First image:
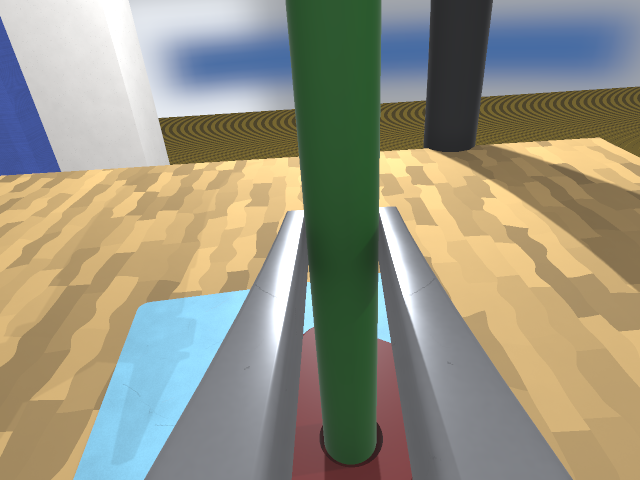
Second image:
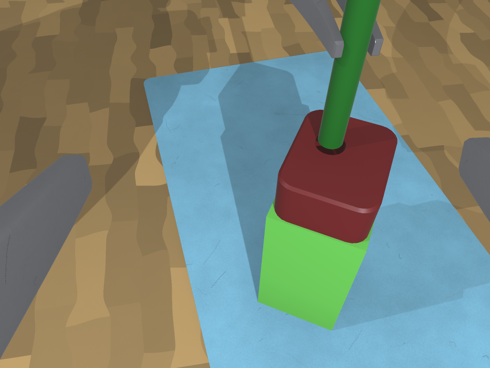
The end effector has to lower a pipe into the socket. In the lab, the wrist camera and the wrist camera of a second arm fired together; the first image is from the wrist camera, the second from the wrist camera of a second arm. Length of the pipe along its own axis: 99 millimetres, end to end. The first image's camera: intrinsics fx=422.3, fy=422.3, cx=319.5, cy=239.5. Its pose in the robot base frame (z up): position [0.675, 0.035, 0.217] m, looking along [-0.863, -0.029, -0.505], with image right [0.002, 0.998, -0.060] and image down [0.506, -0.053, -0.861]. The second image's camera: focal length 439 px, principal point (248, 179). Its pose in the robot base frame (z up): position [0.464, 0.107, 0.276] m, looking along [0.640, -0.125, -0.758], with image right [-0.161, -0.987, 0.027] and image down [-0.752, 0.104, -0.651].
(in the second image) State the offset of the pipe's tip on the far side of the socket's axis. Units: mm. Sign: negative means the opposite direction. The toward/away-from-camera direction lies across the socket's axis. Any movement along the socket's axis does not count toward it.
1.4

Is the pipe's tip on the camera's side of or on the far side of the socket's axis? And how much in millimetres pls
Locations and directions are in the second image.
far side, 1.4 mm

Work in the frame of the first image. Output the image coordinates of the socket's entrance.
(350, 436)

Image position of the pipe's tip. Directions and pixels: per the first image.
(350, 439)

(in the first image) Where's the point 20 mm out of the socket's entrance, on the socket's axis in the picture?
(348, 379)

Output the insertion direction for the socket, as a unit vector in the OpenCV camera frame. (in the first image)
[0.06, 0.86, 0.50]

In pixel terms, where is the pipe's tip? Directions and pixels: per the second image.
(330, 140)

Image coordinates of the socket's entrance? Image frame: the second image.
(330, 143)

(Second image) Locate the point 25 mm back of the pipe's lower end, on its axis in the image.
(339, 100)

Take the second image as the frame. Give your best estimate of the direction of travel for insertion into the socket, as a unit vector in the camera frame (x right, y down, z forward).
[-0.03, 0.65, 0.76]

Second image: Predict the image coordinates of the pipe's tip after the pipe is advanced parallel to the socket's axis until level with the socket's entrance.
(330, 141)

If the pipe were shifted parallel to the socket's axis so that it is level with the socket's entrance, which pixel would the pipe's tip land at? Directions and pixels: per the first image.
(350, 442)
